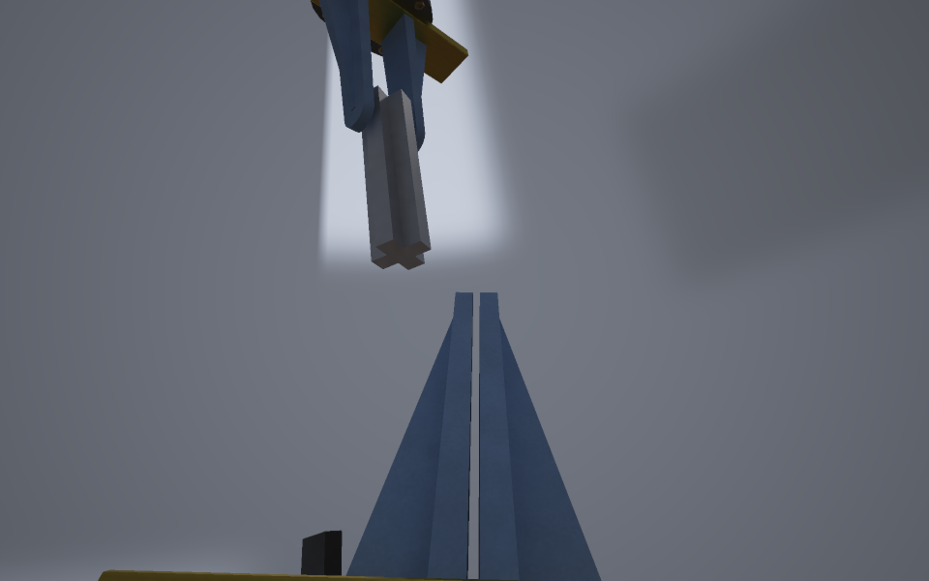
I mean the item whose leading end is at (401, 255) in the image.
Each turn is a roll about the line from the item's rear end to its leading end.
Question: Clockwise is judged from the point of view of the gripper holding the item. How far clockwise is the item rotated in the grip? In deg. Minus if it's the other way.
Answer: -20
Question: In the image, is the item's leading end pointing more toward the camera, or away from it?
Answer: toward
